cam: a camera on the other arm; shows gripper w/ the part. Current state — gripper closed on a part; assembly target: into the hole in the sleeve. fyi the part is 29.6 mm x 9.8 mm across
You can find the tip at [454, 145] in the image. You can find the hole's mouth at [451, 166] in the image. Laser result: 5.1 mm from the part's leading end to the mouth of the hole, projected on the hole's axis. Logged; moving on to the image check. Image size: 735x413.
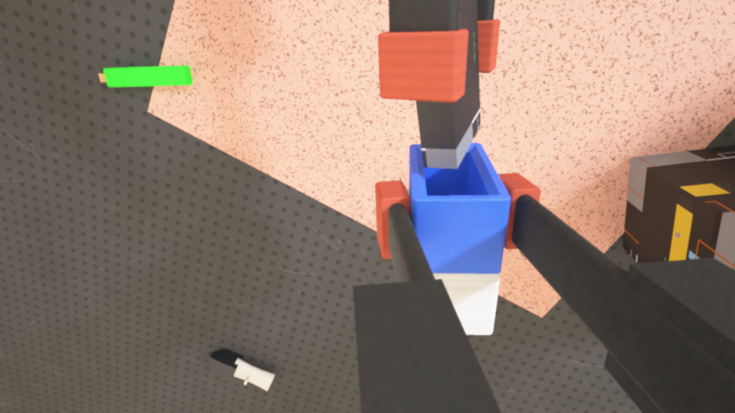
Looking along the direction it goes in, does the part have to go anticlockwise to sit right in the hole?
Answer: Yes
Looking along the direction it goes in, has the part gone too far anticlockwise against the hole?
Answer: No
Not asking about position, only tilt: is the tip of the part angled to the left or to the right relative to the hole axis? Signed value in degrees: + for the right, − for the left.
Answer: +6
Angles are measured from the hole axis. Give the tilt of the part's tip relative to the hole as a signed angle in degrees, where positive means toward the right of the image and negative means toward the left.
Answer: +6°
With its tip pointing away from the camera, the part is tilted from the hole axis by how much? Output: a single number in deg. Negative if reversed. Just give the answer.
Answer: +7
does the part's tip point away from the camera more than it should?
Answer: yes
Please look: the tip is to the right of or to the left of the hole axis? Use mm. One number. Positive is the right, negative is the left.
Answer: +0.4
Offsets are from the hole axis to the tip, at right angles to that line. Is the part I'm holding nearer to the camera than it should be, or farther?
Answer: It's farther than it should be.
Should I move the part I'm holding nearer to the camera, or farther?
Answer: I should move it nearer.
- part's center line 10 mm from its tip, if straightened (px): [455, 113]
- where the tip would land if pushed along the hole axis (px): [453, 161]
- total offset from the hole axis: 4.7 mm
